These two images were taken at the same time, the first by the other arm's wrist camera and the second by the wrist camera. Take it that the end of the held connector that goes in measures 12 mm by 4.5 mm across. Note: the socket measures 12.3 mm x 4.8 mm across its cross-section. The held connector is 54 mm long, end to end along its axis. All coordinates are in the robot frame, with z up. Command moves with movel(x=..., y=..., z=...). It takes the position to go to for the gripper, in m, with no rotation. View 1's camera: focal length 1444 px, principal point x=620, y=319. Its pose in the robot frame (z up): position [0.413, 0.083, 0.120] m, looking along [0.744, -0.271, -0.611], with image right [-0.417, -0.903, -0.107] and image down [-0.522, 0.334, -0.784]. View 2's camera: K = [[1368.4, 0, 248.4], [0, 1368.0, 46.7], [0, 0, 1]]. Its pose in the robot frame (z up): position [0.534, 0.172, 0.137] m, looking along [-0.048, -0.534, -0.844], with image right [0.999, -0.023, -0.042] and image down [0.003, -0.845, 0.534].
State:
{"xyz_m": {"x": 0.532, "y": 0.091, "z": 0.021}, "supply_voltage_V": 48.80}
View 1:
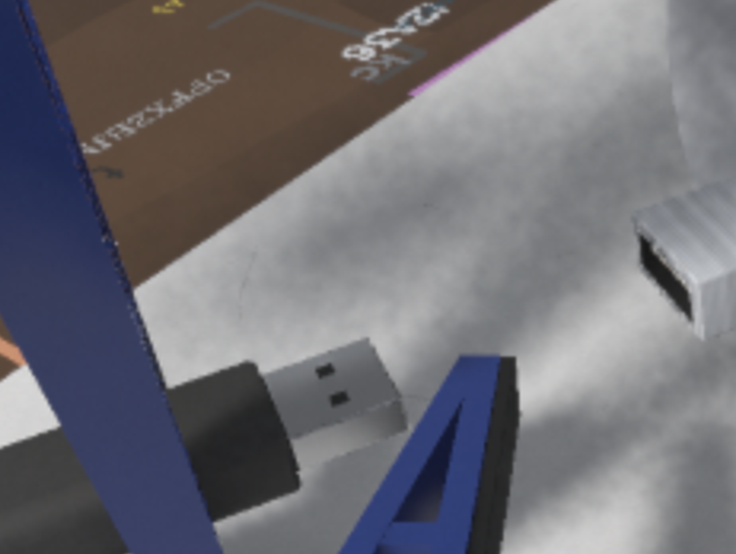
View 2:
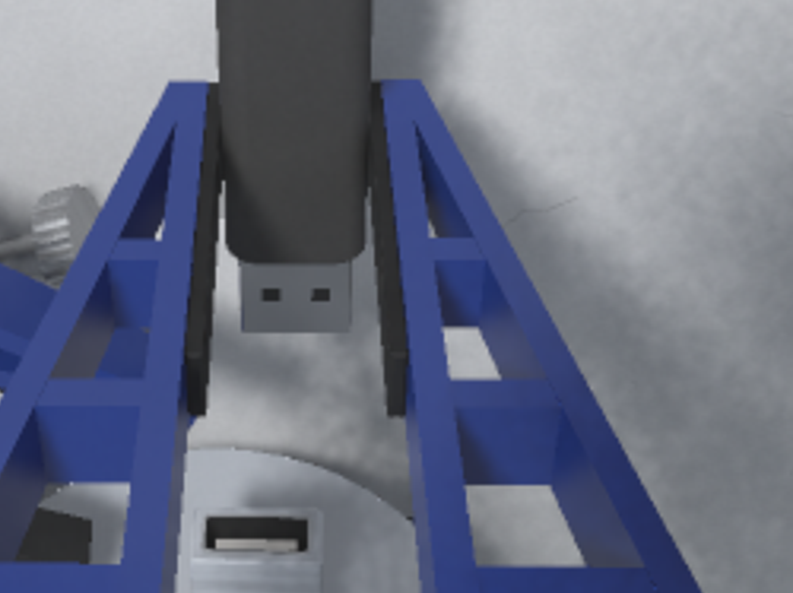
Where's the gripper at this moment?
{"x": 0.532, "y": 0.091, "z": 0.021}
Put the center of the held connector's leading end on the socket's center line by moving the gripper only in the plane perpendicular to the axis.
movel(x=0.527, y=0.091, z=0.026)
